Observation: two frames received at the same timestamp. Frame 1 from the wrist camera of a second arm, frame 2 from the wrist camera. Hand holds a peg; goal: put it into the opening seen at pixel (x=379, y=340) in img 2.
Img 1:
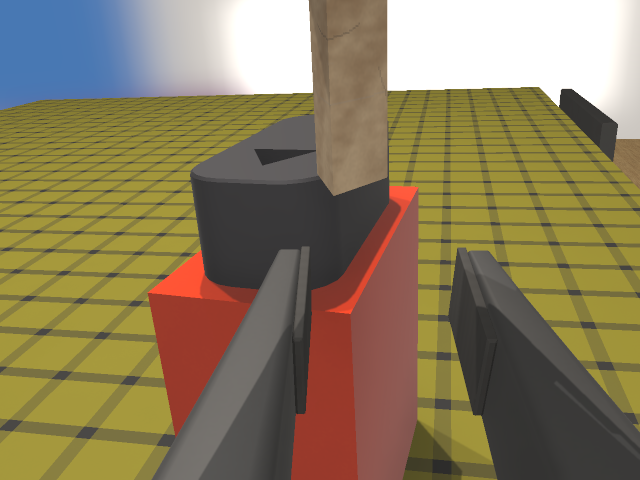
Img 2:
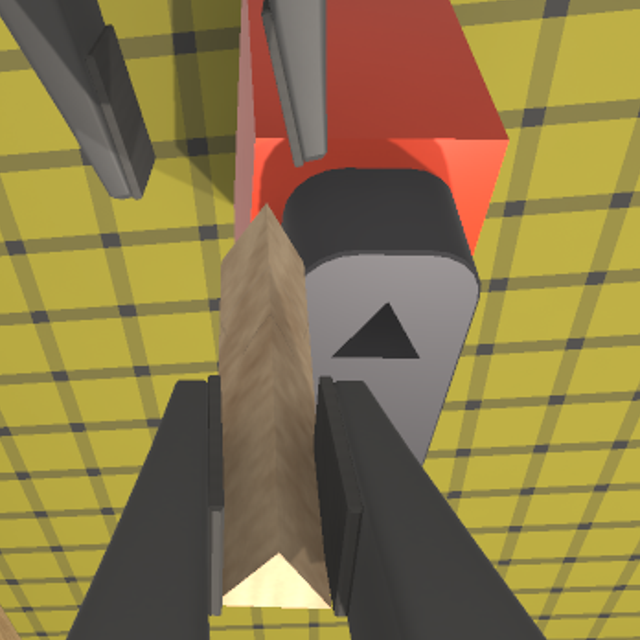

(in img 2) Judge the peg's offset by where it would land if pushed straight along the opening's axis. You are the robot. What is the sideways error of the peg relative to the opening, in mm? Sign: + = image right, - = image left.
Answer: -18 mm
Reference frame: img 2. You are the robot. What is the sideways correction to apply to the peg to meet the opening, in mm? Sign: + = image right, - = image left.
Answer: +18 mm
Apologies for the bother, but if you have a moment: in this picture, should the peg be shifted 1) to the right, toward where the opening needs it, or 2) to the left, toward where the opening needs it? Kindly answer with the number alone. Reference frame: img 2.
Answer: 1
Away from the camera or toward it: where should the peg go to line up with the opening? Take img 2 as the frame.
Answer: Away from it
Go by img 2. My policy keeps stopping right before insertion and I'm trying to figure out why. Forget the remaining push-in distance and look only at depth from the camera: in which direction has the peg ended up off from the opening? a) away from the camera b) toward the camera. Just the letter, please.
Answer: b
